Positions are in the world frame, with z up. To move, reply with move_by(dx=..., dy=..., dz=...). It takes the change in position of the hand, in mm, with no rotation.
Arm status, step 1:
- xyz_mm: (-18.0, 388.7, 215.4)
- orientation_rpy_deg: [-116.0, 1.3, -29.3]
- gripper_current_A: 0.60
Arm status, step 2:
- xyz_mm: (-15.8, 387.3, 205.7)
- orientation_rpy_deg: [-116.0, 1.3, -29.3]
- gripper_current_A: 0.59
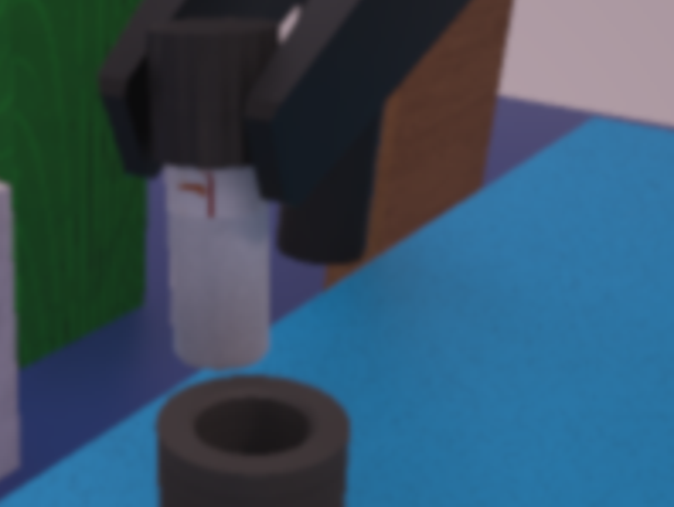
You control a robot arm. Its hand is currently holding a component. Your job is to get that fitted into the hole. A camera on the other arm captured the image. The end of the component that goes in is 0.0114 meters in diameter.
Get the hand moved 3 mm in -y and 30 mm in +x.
move_by(dx=30.0, dy=-3.0, dz=0.0)
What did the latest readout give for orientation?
[-116.0, 1.3, -29.3]
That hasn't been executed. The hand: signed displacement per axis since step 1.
(2.2, -1.4, -9.7)
